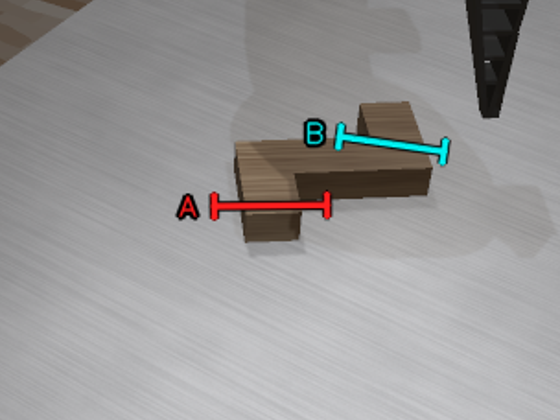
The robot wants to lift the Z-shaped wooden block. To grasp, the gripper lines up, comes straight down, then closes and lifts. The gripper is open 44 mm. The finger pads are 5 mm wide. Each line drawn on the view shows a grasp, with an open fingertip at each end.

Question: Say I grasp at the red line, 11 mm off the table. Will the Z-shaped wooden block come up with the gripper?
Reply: Yes
